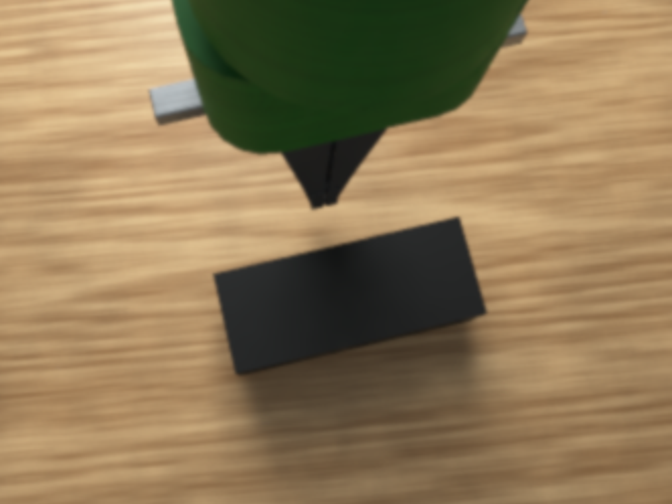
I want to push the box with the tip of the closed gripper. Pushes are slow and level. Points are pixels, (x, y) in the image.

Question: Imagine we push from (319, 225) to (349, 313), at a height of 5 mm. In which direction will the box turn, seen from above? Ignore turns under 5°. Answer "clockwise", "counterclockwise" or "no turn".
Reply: no turn
